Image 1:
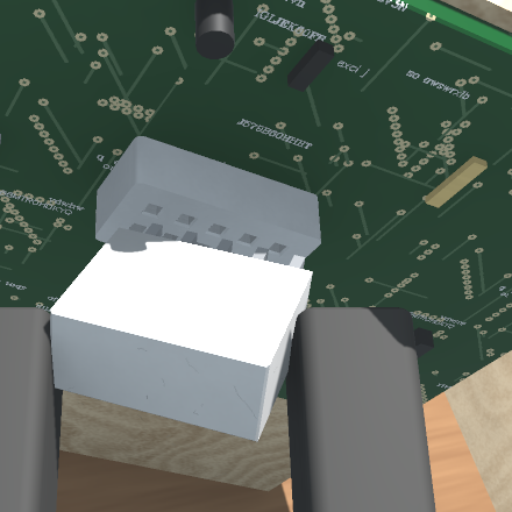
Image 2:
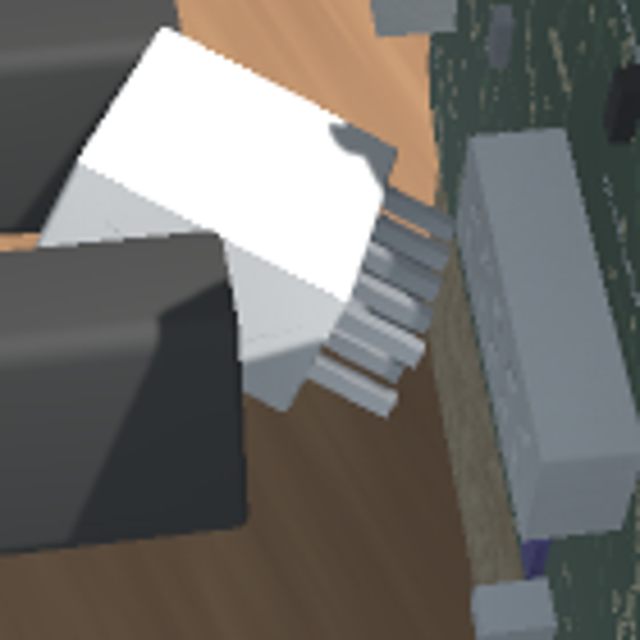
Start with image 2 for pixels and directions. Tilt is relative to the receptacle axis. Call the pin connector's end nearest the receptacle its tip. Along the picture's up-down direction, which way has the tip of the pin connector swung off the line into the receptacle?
Downward

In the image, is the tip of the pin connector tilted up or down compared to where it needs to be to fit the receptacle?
down

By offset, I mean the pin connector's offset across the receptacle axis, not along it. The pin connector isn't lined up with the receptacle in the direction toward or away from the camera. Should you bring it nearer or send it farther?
Farther

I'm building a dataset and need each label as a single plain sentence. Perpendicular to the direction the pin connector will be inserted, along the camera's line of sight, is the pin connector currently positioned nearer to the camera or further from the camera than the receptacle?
It is positioned nearer to the camera.

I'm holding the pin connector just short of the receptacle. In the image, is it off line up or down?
up

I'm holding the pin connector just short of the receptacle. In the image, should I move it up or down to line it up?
down

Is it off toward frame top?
Yes
